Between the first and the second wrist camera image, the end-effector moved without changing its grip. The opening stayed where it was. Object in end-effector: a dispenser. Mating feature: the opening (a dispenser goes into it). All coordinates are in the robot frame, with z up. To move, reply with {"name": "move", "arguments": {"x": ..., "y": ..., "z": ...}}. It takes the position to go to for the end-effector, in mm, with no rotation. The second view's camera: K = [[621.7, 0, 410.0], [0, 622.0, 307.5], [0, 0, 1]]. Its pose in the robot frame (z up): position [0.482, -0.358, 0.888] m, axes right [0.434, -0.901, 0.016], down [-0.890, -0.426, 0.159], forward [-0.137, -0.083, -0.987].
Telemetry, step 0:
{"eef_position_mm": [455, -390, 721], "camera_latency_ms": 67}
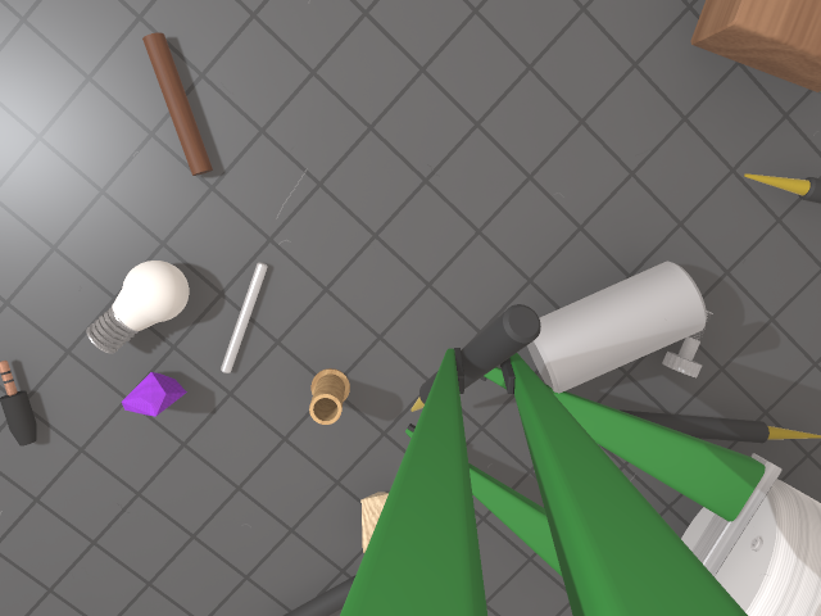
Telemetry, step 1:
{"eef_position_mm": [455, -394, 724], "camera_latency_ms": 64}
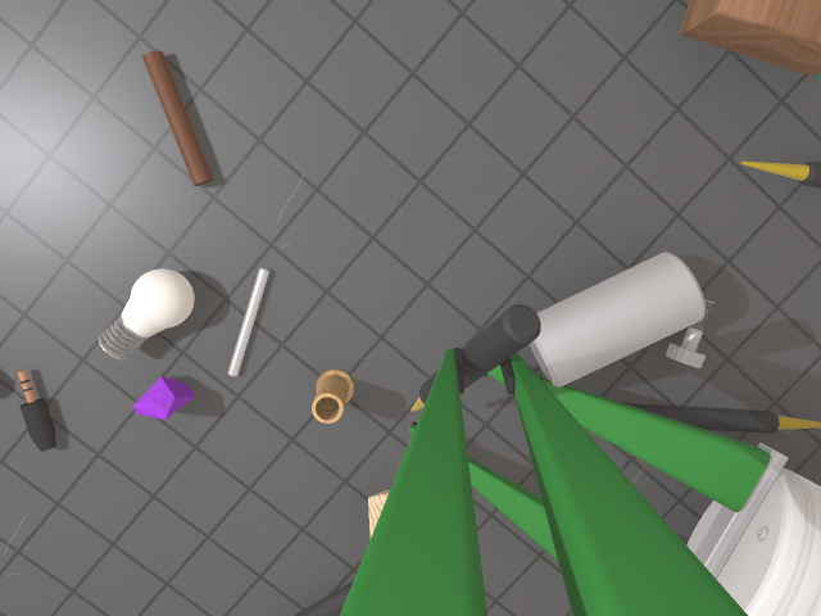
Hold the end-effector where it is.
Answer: {"name": "move", "arguments": {"x": 455, "y": -394, "z": 724}}

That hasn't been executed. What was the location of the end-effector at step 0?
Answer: [455, -390, 721]
